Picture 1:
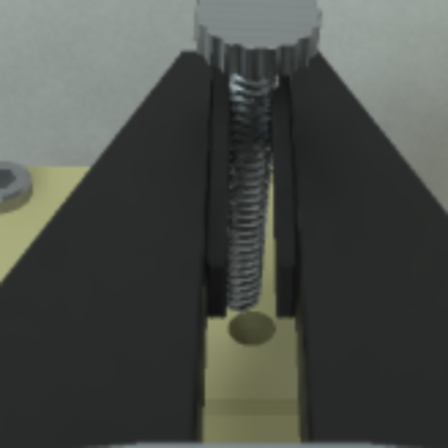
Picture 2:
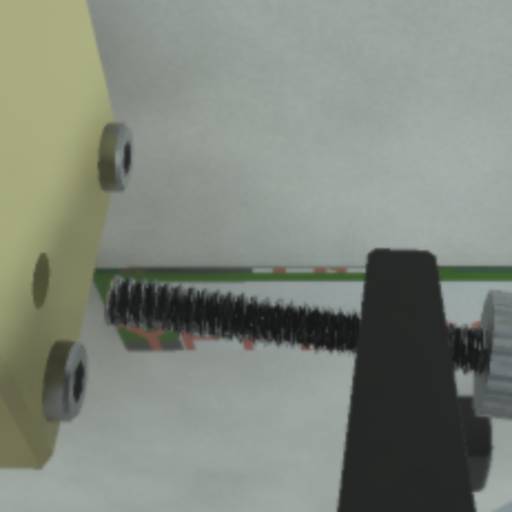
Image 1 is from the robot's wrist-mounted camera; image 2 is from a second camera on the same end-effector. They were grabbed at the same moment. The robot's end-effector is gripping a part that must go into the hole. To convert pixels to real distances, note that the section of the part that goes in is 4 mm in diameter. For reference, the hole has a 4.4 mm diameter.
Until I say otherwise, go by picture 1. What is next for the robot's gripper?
Swing the part's tail end 3° left and 5° away from the camera, pivoting on its tip. Shift the part 1 mm right and 2 mm away from the camera. Then guide it straight in.
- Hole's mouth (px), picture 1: (251, 328)
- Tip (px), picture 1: (239, 296)
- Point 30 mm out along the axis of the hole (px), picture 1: (252, 60)
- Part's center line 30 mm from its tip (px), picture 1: (256, 29)
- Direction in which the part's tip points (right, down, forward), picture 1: [-0.05, 0.81, 0.59]
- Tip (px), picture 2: (110, 299)
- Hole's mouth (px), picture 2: (41, 280)
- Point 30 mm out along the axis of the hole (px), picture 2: (419, 295)
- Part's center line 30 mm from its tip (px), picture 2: (495, 353)
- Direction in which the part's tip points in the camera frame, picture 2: [-0.99, -0.14, -0.01]
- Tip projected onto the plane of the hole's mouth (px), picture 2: (31, 296)
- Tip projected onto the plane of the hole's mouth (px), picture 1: (239, 345)
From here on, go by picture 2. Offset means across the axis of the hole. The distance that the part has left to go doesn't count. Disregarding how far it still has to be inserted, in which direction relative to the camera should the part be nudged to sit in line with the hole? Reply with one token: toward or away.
away
